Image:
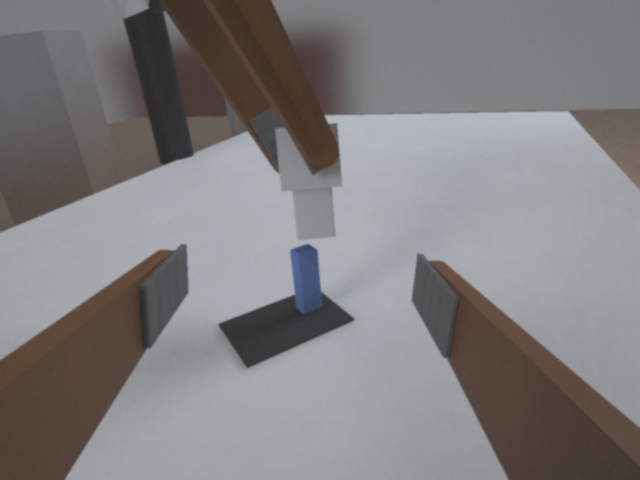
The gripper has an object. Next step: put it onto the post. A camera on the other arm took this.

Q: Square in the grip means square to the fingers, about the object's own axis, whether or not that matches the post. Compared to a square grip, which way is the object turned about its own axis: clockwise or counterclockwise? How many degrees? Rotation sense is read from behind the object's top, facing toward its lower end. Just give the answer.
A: clockwise, 30°
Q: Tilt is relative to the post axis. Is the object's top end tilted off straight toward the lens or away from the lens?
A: Away from the lens, 18 degrees.
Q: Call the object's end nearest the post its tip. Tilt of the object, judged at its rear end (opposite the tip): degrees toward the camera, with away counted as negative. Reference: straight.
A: -18°
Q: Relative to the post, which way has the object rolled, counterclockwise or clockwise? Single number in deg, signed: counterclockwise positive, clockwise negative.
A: -30
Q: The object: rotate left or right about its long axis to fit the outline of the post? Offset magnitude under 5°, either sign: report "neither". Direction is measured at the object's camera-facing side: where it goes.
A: right
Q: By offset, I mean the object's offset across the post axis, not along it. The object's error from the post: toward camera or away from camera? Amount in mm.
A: Away from camera, 3.6 mm.
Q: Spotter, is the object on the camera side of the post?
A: No
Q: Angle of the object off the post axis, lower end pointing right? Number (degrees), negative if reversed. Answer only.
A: 0
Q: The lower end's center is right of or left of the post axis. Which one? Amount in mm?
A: right, 7.2 mm
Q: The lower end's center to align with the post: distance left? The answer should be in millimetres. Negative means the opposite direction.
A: +7.2
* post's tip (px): (303, 248)
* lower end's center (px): (316, 236)
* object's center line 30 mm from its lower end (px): (311, 178)
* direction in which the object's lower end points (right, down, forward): [0.09, 0.99, 0.12]
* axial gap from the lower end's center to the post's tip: 4.2 mm
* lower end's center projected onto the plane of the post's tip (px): (317, 243)
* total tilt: 18°
